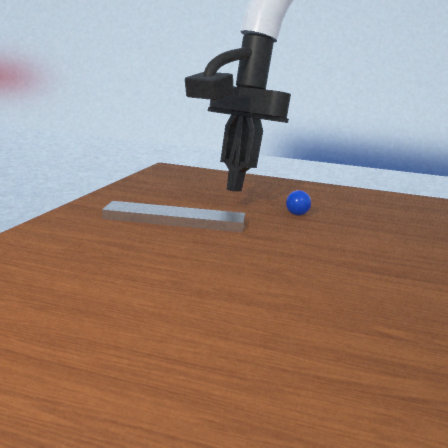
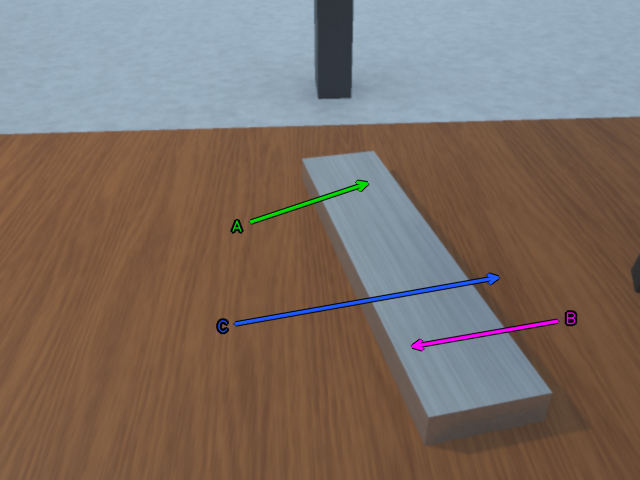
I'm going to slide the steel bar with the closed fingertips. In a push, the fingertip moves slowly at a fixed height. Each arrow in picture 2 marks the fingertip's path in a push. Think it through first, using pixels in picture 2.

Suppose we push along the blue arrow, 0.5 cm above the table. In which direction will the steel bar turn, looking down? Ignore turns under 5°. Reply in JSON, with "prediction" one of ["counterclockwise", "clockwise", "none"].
Center of mass: (391, 256)
Path: (235, 323) to (497, 277)
Looking along the push, its line passes 2.4 cm right of the center of mass.
Pushing on the right turns it counterclockwise.
Answer: {"prediction": "counterclockwise"}
